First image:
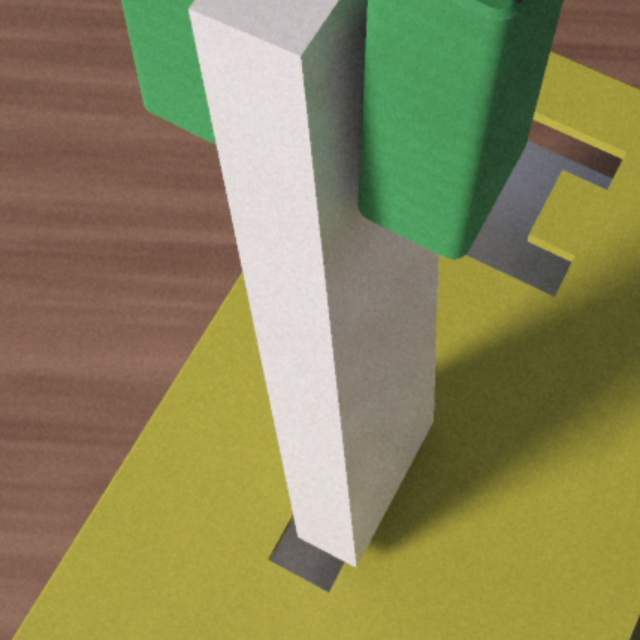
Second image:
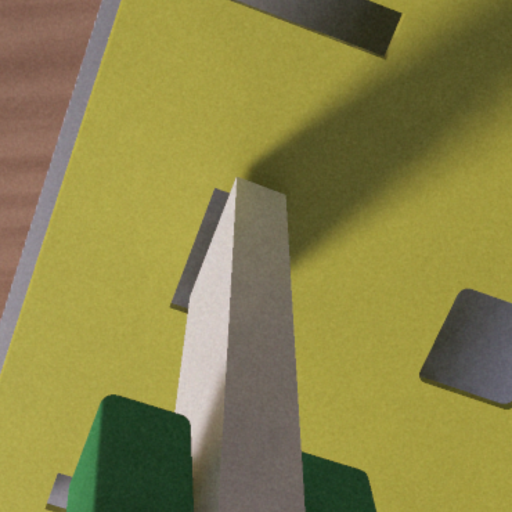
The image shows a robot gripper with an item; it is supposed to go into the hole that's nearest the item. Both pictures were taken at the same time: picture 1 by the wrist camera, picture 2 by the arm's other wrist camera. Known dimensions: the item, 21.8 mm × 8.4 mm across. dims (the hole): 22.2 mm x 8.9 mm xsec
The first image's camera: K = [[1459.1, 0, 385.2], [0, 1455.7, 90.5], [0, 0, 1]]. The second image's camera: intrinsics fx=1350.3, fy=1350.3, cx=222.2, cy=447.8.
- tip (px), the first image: (367, 477)
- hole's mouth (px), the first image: (339, 498)
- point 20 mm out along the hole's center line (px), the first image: (338, 450)
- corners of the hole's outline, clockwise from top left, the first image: (349, 410), (408, 440), (328, 592), (267, 559)
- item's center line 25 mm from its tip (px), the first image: (361, 403)
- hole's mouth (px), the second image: (216, 257)
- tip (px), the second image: (237, 246)
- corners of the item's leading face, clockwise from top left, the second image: (236, 176), (285, 194), (237, 313), (190, 296)
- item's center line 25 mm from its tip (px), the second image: (234, 301)
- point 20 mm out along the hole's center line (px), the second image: (218, 306)
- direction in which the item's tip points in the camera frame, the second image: [0.02, -0.45, 0.89]
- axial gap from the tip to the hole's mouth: 2 mm
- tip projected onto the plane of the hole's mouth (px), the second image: (236, 242)
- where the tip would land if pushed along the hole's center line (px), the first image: (367, 482)
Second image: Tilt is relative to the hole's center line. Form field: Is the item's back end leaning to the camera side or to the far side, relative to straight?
The back end leans 3° to the camera side.
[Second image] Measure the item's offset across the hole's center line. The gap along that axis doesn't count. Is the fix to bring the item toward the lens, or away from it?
Away from the lens, 2 mm.
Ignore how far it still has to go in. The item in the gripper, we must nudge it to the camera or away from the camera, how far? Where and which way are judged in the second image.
Away from the camera, 2 mm.
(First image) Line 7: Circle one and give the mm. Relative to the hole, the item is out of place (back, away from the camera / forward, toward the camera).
Back, away from the camera, 2 mm
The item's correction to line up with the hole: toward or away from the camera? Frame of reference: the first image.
Toward
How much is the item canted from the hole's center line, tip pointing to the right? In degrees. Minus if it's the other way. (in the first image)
+2
